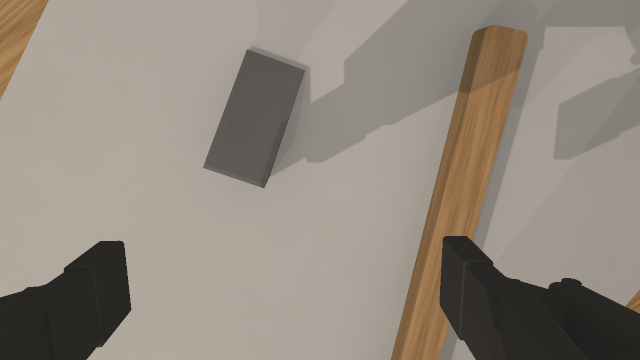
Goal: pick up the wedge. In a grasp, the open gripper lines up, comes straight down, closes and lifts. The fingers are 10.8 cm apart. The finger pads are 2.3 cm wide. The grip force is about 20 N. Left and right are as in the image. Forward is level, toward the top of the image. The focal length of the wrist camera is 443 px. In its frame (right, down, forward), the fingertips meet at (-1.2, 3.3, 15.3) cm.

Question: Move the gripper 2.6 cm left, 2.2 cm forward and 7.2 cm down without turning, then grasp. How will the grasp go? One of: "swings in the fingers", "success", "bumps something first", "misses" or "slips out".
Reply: success

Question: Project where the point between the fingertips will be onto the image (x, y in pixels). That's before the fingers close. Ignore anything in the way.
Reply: (240, 171)

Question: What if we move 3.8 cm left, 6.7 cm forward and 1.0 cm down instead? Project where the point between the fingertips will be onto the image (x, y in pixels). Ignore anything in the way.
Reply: (168, 75)

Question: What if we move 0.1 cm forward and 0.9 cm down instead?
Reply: (286, 261)

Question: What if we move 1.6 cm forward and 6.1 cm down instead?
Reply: (292, 188)

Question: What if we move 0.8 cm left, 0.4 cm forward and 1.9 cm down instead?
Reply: (267, 244)

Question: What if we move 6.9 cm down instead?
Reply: (293, 215)

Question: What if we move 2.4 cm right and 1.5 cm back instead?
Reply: (352, 312)

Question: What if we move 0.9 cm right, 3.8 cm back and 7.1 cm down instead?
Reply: (311, 284)
